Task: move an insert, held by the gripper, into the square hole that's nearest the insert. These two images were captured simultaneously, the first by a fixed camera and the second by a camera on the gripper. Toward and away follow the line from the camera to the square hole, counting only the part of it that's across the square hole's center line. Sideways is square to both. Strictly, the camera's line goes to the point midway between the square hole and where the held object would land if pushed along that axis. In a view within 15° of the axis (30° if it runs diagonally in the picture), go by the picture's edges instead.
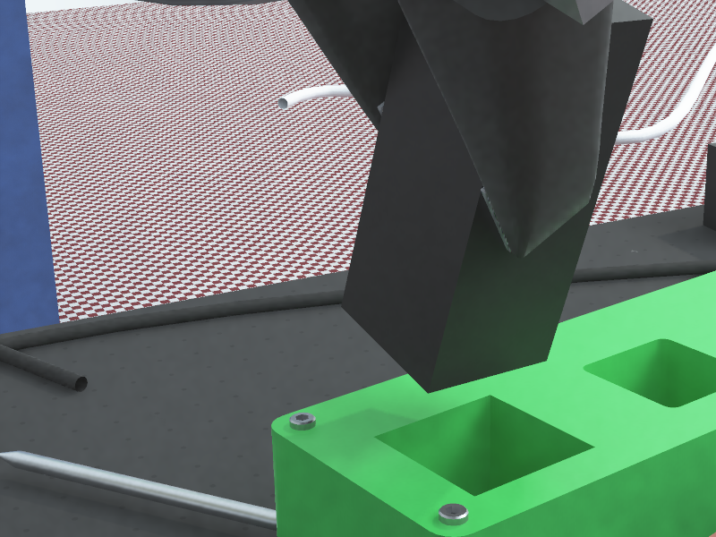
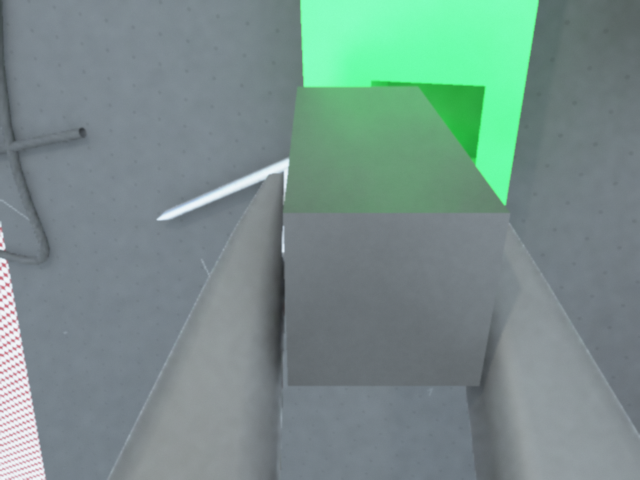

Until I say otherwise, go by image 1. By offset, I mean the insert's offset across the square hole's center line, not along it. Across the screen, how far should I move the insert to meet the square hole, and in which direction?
7.1 mm to the right

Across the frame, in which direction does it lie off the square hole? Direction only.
left

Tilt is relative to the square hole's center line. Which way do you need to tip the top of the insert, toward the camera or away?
away

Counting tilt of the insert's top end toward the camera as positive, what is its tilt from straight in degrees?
11°

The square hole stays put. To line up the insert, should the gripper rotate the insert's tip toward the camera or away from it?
Rotate the tip 11° toward the camera.

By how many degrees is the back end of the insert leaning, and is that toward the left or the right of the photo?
13°, toward the right.

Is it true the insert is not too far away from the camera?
No
